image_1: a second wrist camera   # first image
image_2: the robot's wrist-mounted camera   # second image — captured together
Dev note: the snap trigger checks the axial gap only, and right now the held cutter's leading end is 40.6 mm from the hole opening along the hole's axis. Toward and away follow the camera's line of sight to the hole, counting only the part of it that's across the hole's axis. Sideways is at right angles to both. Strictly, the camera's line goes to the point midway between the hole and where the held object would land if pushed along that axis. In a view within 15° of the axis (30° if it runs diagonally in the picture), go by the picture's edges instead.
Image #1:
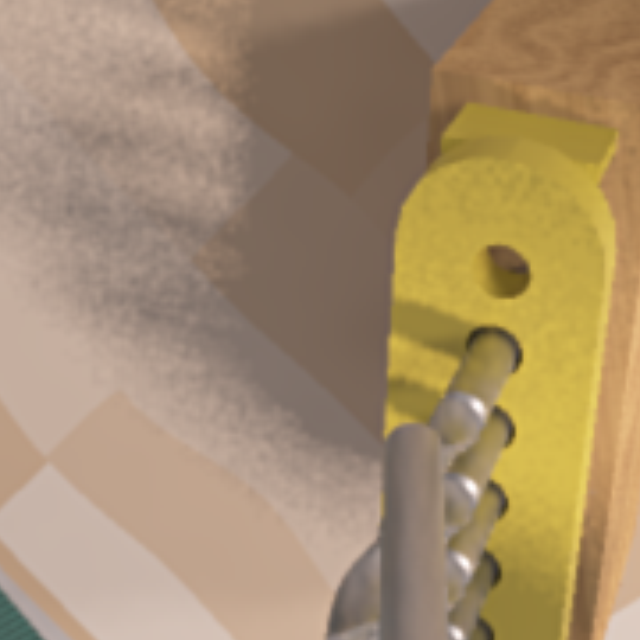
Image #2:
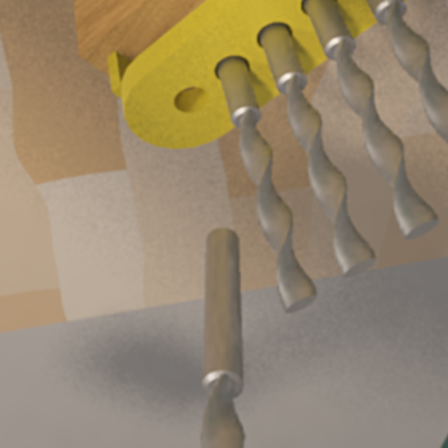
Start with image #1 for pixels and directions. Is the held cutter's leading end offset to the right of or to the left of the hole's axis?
Right

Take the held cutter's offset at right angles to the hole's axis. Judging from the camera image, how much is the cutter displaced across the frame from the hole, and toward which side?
0.7 mm toward the right

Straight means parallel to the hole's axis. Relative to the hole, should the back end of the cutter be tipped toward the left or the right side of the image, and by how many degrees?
Toward the left side, 18 degrees
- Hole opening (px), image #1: (501, 272)
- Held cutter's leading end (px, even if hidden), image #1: (412, 443)
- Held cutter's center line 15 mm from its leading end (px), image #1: (413, 536)
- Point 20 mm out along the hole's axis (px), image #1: (459, 346)
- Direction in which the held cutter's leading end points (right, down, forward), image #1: [0.01, -0.43, 0.90]
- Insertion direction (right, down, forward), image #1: [0.33, -0.36, 0.88]
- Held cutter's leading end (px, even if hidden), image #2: (222, 238)
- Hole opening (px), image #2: (191, 100)
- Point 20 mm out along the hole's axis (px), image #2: (205, 163)
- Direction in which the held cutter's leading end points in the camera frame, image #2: [0.01, -0.43, 0.90]
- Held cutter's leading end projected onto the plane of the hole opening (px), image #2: (190, 98)
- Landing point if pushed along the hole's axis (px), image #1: (505, 274)

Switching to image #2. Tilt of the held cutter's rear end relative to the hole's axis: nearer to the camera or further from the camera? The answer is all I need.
Nearer
